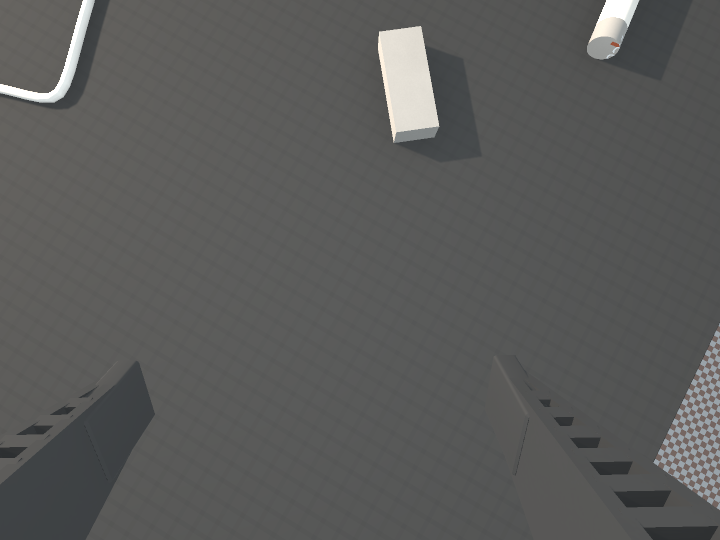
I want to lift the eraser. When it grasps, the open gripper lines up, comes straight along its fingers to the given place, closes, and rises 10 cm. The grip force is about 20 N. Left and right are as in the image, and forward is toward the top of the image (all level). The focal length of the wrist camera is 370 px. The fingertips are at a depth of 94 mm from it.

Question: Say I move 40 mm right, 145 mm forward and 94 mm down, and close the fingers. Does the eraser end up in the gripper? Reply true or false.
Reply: true

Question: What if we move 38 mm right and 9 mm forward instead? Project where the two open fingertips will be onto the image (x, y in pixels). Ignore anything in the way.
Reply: [300, 352] and [634, 347]

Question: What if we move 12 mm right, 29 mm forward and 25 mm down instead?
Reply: [233, 279] and [495, 276]

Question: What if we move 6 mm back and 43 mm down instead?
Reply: [213, 379] and [447, 376]

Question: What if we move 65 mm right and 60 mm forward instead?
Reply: [403, 160] and [718, 157]

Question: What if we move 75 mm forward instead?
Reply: [164, 106] and [478, 104]

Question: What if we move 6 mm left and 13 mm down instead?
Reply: [152, 378] and [450, 373]

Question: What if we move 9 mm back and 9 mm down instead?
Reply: [165, 413] and [477, 408]
